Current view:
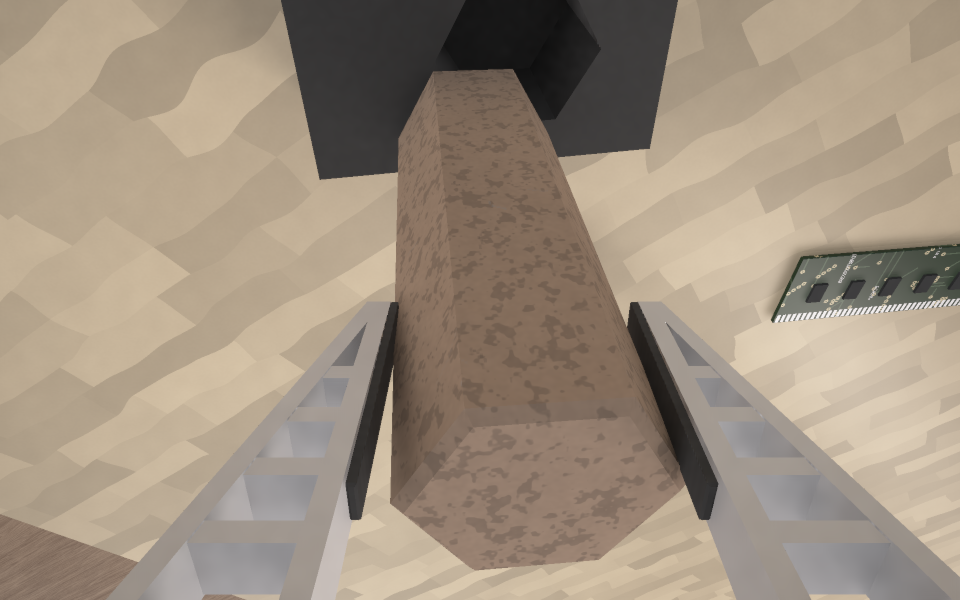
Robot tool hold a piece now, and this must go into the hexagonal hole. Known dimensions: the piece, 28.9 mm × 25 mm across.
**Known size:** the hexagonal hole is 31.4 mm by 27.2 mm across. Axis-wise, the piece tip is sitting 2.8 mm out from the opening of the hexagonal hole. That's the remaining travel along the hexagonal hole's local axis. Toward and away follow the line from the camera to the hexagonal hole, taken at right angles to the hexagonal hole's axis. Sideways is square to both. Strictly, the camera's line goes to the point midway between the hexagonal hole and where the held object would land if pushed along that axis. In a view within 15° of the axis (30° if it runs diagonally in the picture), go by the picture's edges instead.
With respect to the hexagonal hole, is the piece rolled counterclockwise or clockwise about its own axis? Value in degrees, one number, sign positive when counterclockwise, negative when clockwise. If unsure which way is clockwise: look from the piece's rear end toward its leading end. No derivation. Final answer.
-1

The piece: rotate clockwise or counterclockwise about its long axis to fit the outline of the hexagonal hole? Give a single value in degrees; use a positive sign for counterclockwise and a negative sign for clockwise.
1

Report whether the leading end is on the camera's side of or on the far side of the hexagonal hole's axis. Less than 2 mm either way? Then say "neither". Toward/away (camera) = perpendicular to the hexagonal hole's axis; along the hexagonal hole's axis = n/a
Far side

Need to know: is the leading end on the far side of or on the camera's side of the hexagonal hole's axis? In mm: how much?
Far side, 9.5 mm

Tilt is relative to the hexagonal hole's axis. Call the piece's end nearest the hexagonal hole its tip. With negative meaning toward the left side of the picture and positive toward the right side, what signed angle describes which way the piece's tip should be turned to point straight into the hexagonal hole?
-2°

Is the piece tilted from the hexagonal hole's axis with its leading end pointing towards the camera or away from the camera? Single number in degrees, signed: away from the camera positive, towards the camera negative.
6

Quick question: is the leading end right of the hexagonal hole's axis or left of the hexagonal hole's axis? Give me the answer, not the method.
Left

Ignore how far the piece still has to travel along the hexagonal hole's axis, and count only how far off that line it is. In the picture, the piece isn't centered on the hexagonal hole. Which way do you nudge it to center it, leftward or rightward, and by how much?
Rightward, 13.2 mm
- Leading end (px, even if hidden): (473, 132)
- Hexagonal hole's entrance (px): (519, 55)
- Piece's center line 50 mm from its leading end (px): (503, 288)
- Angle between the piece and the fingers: 11 degrees
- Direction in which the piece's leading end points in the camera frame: [-0.09, -0.62, 0.78]
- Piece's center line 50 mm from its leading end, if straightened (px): (525, 309)
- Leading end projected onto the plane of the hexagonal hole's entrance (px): (471, 125)
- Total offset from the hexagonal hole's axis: 16.3 mm
